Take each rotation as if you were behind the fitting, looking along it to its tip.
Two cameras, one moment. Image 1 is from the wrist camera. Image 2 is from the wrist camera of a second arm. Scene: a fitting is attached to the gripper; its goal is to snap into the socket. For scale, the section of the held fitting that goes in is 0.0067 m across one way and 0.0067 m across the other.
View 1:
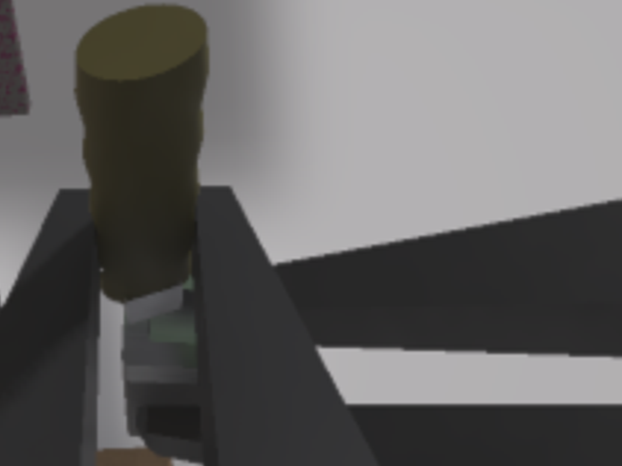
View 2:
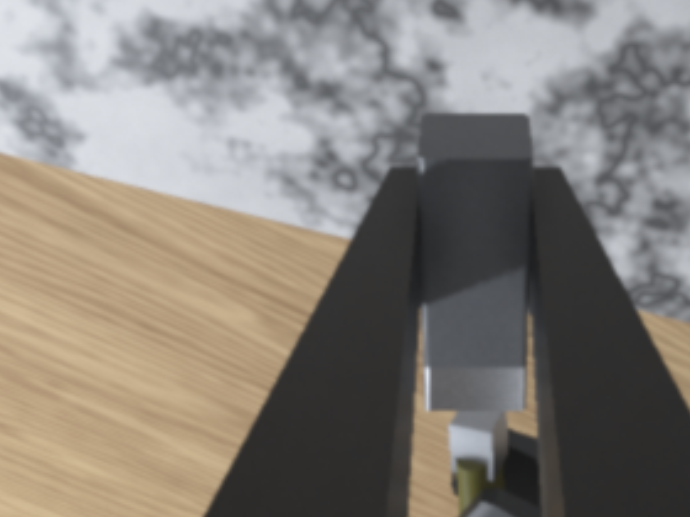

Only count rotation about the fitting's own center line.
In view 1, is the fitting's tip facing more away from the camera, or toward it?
away
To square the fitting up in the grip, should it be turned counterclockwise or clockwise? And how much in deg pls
17° clockwise
